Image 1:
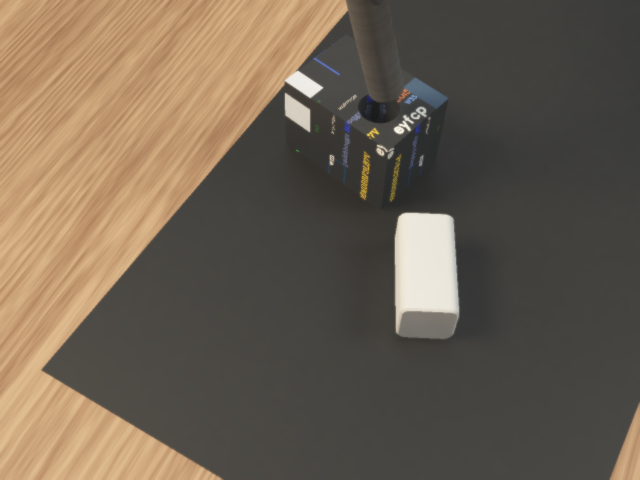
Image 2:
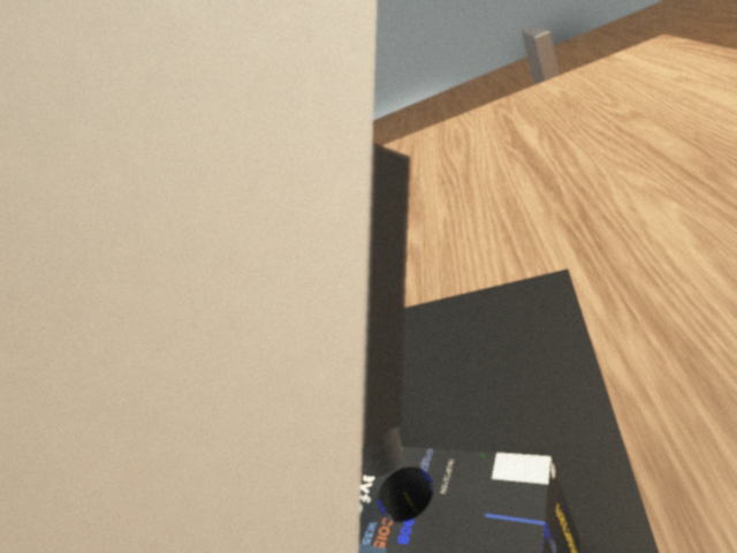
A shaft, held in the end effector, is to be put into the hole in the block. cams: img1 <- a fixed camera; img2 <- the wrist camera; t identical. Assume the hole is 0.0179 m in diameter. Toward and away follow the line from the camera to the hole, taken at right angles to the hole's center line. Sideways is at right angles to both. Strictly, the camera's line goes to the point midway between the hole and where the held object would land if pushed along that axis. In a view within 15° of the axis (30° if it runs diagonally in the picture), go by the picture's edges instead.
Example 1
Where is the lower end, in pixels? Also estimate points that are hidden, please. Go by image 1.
x=386, y=91

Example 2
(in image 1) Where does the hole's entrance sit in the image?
x=378, y=107

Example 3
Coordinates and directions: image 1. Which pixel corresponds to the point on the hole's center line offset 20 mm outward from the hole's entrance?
x=382, y=73

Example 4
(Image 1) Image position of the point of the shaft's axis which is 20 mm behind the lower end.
x=379, y=57

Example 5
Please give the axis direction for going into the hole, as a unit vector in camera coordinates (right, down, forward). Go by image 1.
[-0.02, 0.57, 0.82]

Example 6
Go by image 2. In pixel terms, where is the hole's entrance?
x=405, y=493

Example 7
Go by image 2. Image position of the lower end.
x=378, y=461

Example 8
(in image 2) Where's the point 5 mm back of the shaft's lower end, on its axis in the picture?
x=375, y=448

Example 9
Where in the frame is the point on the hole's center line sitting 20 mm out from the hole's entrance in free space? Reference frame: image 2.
x=379, y=449

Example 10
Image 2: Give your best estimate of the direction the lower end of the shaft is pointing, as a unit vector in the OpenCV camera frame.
[0.20, 0.91, 0.35]

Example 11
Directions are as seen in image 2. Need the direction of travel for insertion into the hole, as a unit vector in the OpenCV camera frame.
[0.39, 0.81, 0.43]

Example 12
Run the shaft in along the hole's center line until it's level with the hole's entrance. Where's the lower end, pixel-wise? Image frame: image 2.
x=395, y=488

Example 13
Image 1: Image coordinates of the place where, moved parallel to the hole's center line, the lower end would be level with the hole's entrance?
x=384, y=113

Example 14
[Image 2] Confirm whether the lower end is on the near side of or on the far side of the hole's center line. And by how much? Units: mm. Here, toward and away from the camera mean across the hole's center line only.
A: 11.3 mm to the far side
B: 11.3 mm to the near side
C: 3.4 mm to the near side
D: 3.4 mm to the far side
D

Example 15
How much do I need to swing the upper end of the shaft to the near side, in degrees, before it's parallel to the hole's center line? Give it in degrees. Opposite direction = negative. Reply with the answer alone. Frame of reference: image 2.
+1

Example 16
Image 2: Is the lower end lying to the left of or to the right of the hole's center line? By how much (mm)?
1.8 mm left

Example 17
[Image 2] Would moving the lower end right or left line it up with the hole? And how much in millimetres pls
1.8 mm right
